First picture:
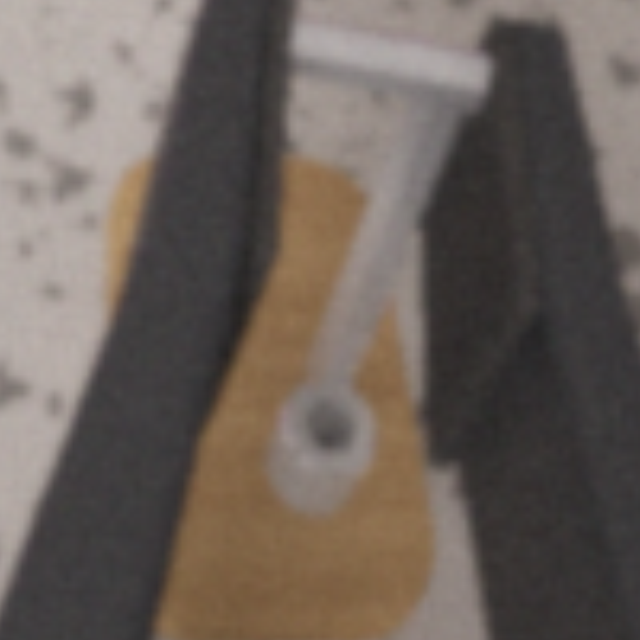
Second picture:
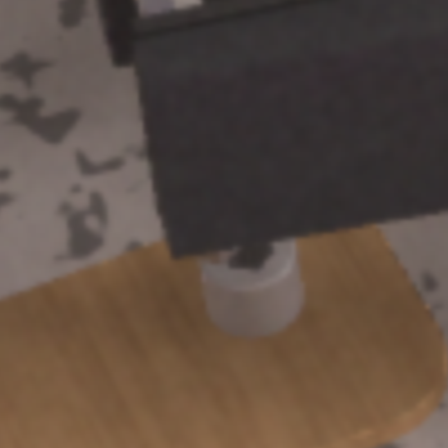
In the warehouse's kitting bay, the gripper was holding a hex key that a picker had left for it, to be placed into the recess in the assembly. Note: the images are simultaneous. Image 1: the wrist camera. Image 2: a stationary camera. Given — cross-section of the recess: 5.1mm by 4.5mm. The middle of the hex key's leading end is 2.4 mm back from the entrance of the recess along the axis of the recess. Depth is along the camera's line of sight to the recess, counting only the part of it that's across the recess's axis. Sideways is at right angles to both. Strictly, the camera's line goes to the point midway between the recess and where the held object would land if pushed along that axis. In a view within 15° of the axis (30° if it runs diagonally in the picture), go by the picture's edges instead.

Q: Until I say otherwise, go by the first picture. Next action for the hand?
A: Twist the hex key 9° counterclockwise, as seen from its upper end. Move the hex key 1.9 mm right and 2.3 mm toward the camera. Then slide it straight in.
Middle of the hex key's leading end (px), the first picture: (328, 376)
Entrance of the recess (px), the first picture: (330, 424)
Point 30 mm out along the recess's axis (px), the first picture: (426, 218)
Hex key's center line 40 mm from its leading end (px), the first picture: (454, 68)
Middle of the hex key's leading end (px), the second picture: (215, 247)
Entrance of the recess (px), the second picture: (247, 250)
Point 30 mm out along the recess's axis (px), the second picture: (212, 7)
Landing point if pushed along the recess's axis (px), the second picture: (218, 265)
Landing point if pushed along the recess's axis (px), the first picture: (322, 391)
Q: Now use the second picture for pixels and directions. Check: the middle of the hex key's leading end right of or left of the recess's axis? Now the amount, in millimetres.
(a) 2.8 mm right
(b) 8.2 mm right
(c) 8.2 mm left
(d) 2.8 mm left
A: d
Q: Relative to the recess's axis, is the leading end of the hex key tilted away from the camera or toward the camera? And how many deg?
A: Hard to tell from this view: probably between 11° toward and 19° away. A closer look or another angle would help.
